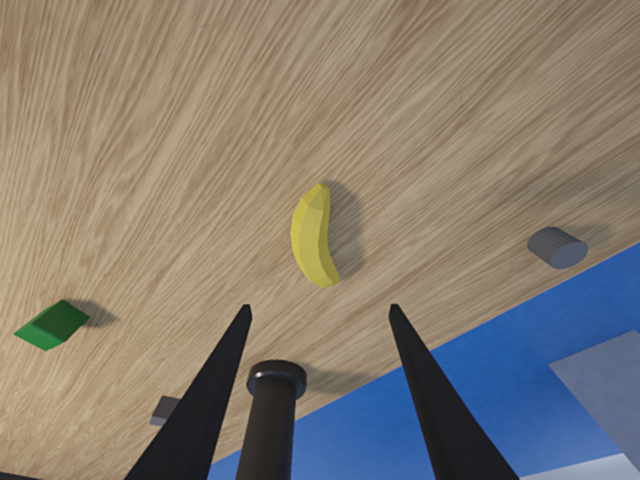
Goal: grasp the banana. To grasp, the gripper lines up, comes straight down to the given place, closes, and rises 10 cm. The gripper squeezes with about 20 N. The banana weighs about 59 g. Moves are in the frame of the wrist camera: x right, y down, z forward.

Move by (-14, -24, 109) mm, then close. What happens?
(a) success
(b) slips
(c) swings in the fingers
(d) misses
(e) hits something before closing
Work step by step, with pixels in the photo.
Open fingertips: (269, 251) and (341, 251)
Their height above the table: 12 mm
Way in: clear.
The fingers overlap it by 17 mm from their tips.
Width at the pads: 34 mm
Once gripped, the pads press on it head-on.
Weight: about 59 g
Center of mass: (314, 246), 8 mm horizontally from the middle of where it's gripped
The pads can hold that.
Answer: a
